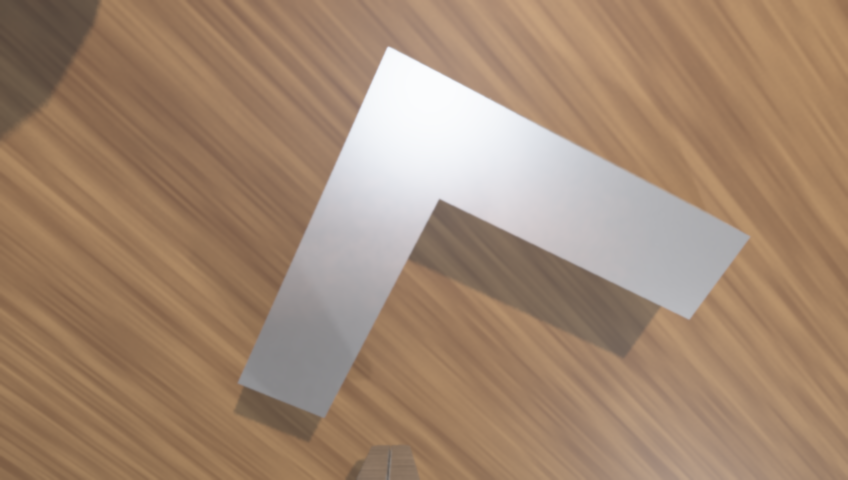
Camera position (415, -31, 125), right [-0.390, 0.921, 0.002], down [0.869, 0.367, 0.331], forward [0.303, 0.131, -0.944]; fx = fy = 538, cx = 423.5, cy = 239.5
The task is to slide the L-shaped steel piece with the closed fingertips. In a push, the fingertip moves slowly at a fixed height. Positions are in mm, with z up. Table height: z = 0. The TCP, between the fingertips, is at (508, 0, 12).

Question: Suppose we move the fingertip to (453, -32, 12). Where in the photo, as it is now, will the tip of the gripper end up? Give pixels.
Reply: (350, 216)

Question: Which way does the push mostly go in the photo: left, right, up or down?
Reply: up

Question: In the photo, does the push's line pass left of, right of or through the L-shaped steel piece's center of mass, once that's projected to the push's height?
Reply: Left of it

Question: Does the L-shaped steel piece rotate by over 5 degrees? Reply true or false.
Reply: true
